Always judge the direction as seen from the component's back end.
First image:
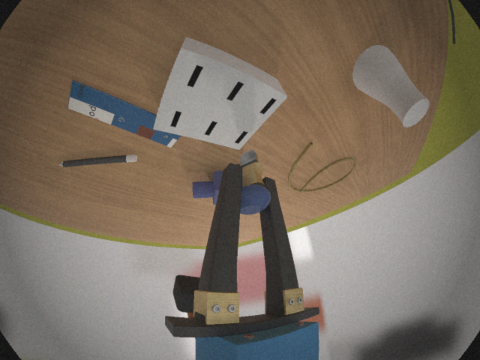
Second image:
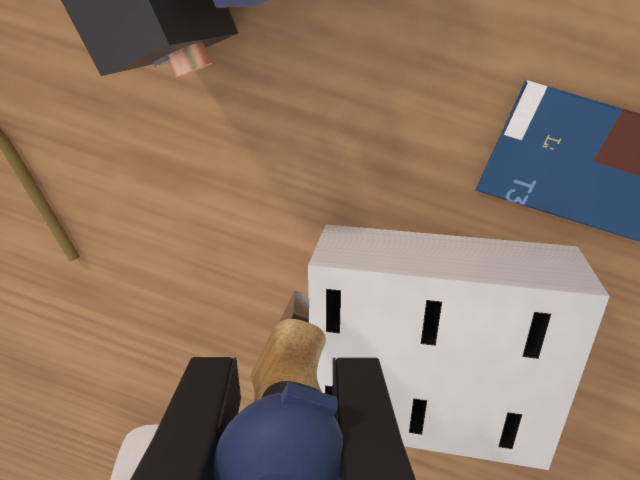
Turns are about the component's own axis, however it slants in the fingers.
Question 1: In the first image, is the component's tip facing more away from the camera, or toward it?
away
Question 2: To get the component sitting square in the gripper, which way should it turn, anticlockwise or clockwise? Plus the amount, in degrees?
23.7° anticlockwise
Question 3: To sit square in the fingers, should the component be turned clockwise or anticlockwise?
anticlockwise
